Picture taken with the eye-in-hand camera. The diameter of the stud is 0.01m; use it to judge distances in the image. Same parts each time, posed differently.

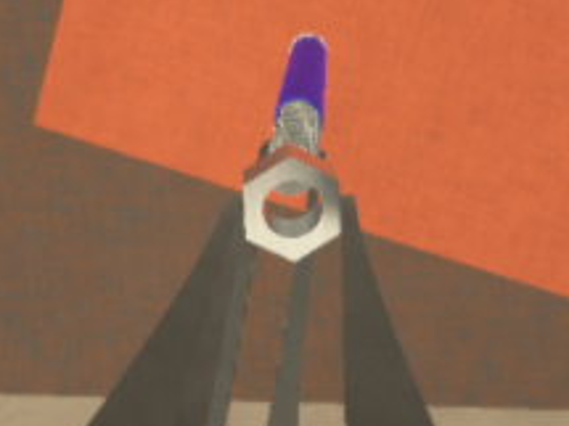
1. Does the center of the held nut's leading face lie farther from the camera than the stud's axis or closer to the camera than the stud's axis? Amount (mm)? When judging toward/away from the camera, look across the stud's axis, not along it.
2 mm farther
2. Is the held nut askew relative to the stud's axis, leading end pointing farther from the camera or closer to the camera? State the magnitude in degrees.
1.0° closer
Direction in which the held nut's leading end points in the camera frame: [-0.09, -0.17, 0.98]

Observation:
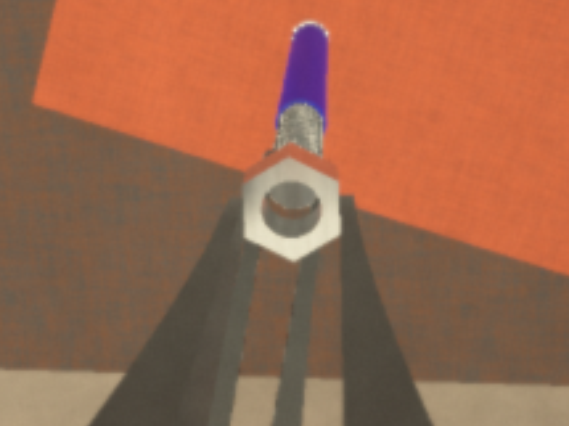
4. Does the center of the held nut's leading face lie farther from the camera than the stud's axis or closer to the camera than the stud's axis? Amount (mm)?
0 mm
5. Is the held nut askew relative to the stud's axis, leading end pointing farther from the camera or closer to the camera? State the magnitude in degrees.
0.0°
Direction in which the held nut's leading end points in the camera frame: [0.01, -0.18, 0.98]

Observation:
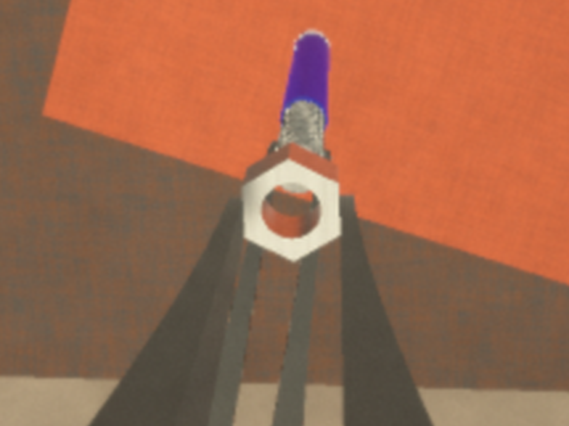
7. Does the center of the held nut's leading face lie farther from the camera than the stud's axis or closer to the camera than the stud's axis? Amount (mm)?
2 mm closer
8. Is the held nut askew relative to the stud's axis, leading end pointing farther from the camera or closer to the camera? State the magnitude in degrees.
5.1° closer
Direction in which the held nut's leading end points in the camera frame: [0.02, -0.24, 0.97]

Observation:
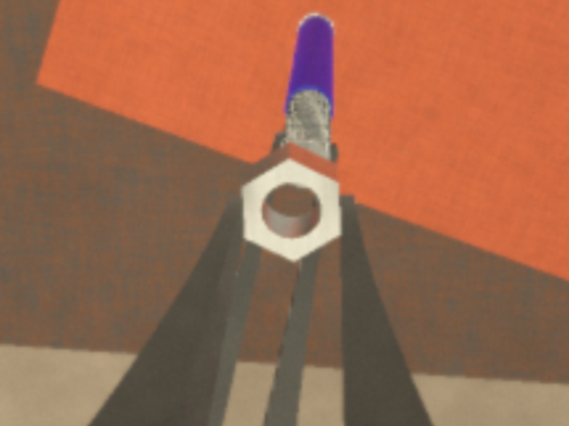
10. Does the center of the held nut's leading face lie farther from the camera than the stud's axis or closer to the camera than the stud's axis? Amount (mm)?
1 mm farther
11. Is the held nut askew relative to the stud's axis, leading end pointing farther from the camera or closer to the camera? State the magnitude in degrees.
3.1° closer
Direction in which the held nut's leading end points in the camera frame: [-0.01, -0.24, 0.97]

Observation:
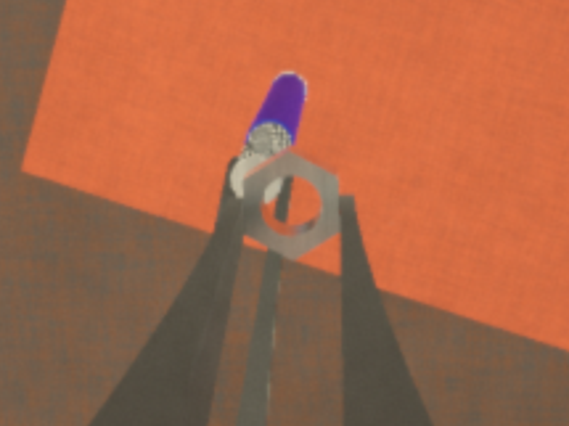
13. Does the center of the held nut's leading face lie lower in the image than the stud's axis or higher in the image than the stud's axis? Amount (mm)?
0 mm
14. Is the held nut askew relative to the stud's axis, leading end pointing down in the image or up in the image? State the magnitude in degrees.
2.8° down
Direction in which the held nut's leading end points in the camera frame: [0.02, -0.01, 1.00]

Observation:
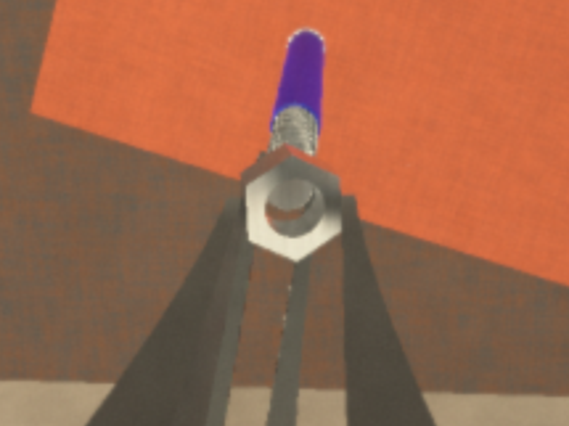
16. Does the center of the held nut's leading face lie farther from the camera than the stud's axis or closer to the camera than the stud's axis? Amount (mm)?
0 mm
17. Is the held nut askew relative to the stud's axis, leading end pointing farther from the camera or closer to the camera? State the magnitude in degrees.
3.7° farther
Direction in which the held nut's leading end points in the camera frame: [-0.19, -0.13, 0.97]

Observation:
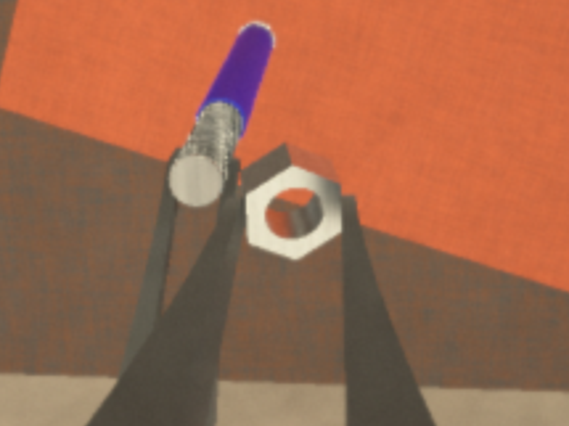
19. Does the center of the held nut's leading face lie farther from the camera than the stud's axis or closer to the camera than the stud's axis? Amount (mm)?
5 mm closer
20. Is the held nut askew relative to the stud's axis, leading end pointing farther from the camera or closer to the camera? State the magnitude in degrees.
8.1° closer
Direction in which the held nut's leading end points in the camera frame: [-0.18, -0.37, 0.91]

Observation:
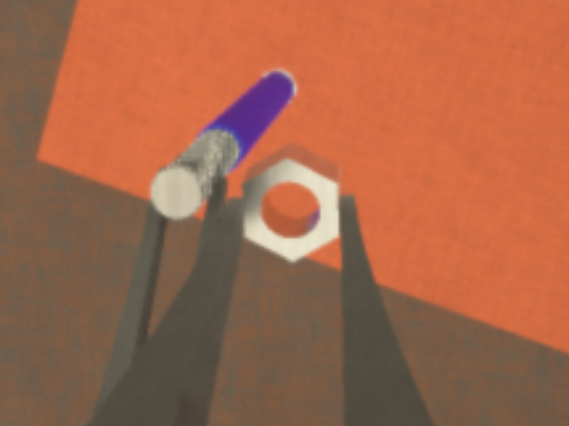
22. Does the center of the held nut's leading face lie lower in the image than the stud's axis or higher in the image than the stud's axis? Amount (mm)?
2 mm higher
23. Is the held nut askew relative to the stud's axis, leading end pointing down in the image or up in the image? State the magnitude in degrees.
7.7° up
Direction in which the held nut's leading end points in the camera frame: [0.09, -0.21, 0.97]
